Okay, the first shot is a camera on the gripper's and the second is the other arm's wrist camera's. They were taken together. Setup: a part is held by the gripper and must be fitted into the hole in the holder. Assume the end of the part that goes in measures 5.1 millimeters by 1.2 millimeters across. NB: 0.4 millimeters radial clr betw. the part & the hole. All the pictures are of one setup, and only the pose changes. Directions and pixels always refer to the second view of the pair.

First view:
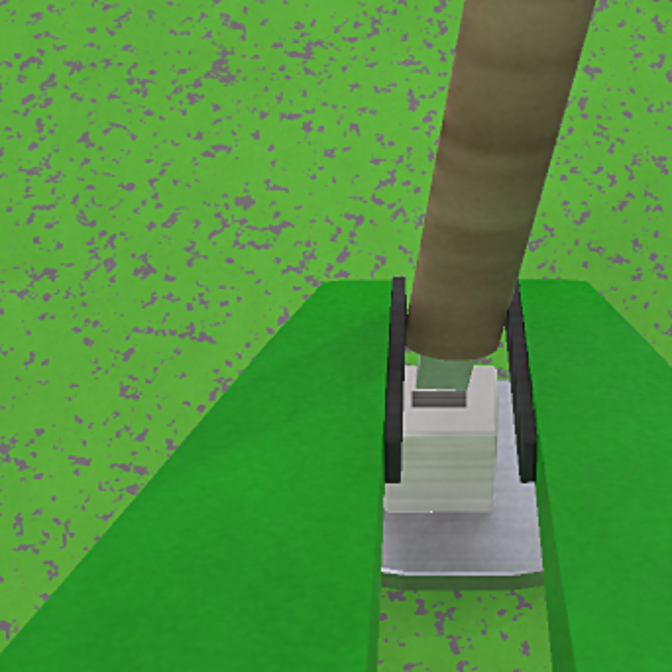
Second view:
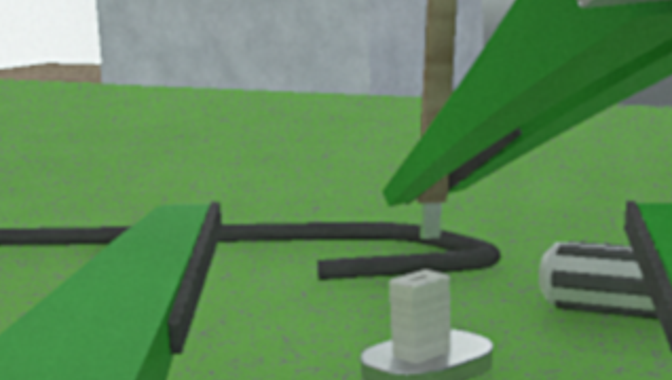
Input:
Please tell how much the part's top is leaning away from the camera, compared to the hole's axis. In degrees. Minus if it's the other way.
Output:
4
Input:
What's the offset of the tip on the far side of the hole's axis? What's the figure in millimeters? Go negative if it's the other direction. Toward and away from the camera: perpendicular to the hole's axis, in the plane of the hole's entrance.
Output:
-2.9
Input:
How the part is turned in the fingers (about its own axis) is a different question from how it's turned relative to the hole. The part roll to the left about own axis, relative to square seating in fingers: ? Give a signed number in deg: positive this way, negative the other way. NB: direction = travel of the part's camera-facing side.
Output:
0
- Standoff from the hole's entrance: 10.5 mm

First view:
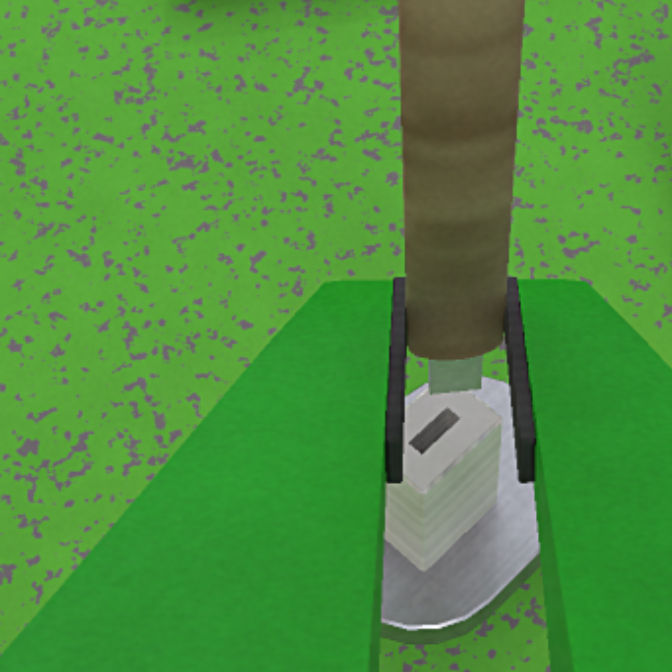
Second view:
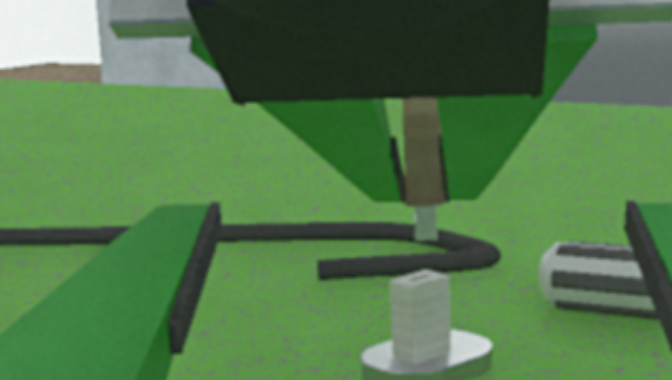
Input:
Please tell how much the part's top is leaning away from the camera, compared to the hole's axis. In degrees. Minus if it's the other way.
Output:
0
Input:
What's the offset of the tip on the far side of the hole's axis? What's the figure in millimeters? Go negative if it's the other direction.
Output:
-0.5
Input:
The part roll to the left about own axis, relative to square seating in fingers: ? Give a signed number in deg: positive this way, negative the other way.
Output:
-7
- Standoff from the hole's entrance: 9.5 mm

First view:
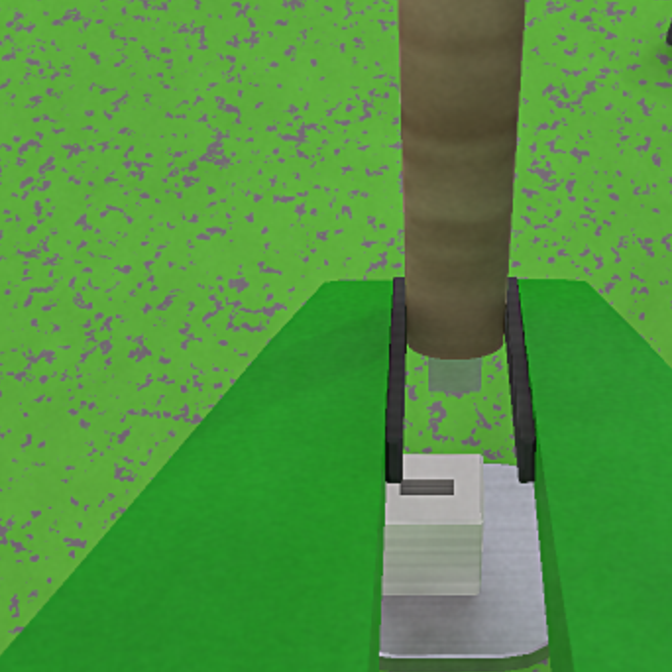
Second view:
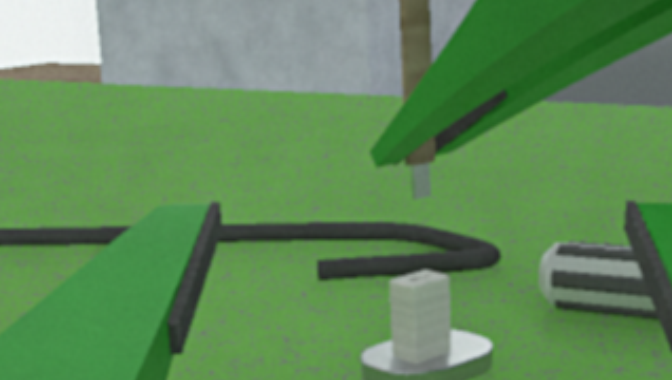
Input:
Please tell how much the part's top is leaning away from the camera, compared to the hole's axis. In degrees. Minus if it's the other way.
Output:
0
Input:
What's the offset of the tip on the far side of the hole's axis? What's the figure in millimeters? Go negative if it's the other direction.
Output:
2.9
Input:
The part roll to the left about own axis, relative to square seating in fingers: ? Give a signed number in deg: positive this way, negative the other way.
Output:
0
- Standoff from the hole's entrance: 18.9 mm
